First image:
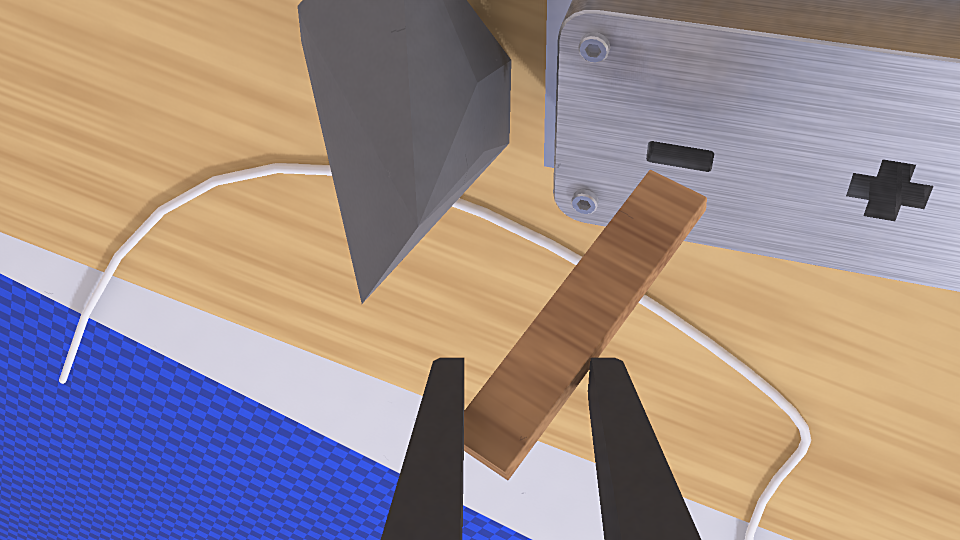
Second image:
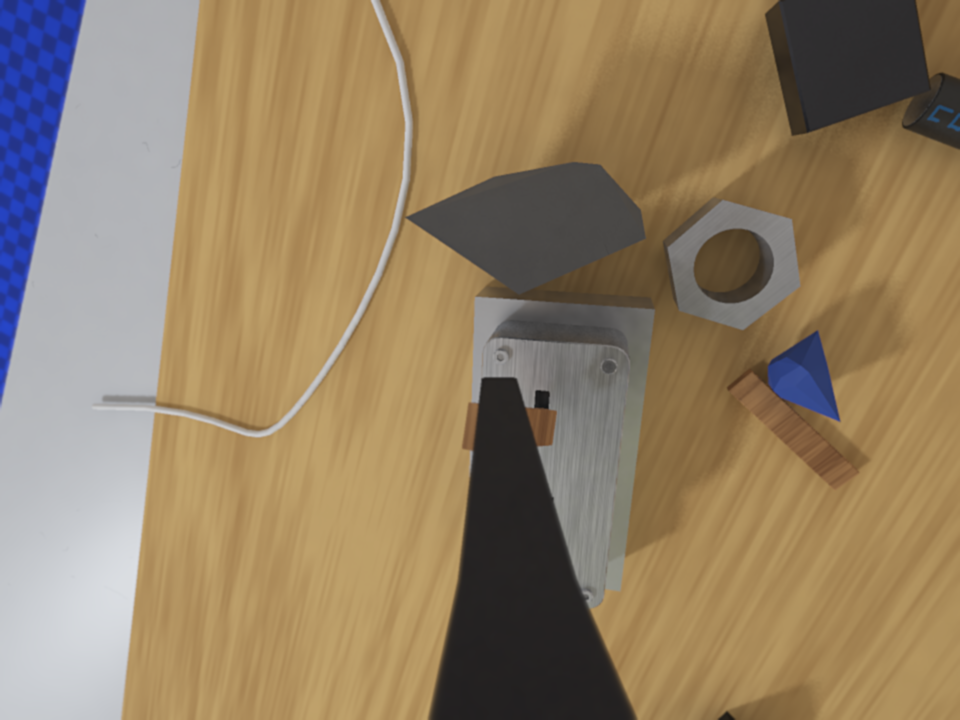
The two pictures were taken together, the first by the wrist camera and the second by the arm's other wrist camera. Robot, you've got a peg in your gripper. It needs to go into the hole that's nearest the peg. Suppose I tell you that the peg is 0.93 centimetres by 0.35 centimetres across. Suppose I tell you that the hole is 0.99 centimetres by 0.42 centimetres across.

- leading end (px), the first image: (677, 190)
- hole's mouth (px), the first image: (679, 156)
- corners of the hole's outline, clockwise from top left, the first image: (648, 140), (714, 151), (711, 172), (645, 161)
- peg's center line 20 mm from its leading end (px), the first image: (598, 295)
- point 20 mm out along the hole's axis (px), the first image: (656, 247)
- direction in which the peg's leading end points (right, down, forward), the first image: [0.60, -0.74, 0.32]
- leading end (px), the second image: (548, 427)
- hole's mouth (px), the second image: (541, 406)
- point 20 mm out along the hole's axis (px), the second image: (533, 435)
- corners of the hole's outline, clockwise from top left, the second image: (535, 389), (550, 391), (547, 423), (533, 422)
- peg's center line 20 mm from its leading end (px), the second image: (522, 427)
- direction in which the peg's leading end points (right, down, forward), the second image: [0.43, 0.10, 0.90]
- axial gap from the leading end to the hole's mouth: 11.0 mm
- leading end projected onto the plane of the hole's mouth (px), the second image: (551, 411)
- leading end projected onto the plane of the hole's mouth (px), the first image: (689, 142)
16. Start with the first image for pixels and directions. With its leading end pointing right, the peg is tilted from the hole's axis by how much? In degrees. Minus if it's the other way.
19.6
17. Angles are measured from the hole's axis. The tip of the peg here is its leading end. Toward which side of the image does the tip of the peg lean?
Right
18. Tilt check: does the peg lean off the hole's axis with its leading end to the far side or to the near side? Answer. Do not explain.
near side
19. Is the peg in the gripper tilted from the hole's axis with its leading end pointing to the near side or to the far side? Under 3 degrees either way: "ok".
near side
